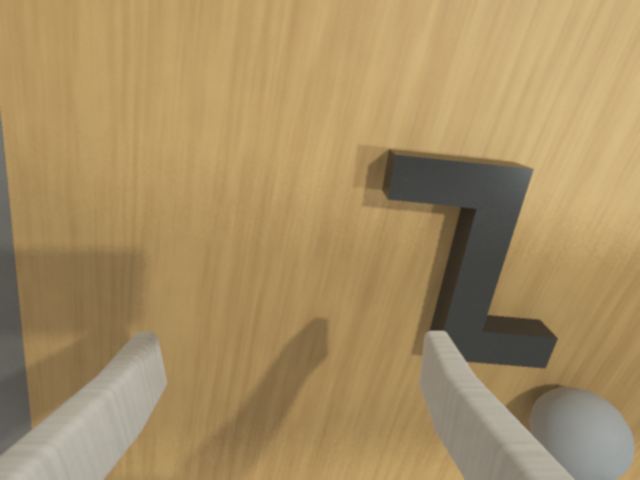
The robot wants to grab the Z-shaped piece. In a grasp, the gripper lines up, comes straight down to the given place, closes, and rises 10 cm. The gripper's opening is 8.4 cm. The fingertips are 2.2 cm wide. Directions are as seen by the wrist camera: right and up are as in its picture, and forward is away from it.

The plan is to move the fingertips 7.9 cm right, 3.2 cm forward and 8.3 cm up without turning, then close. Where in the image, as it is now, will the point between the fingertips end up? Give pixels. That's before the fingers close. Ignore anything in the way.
(490, 132)

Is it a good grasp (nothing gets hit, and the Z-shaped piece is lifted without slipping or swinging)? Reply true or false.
false

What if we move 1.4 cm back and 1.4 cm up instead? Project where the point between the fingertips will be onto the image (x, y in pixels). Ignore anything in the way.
(288, 325)

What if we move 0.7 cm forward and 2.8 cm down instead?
(293, 435)
